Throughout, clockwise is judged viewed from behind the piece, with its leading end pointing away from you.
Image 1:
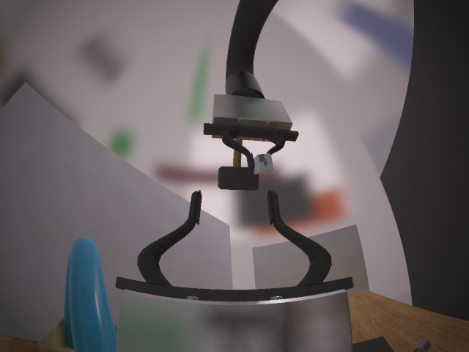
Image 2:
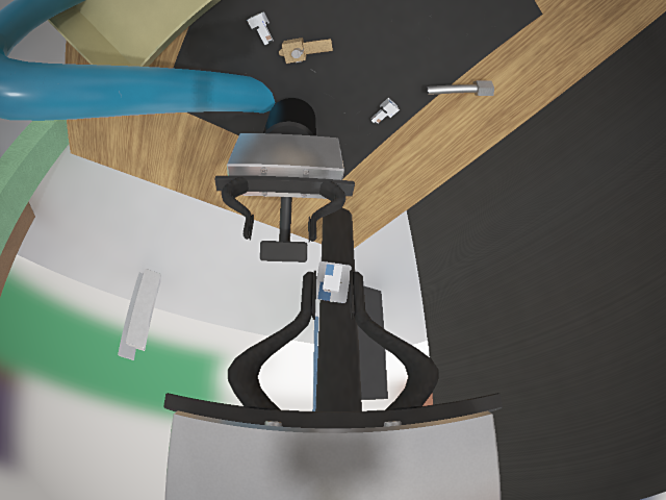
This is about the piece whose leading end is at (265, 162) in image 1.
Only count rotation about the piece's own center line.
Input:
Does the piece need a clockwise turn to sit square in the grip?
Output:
no

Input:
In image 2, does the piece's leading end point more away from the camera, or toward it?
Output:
away
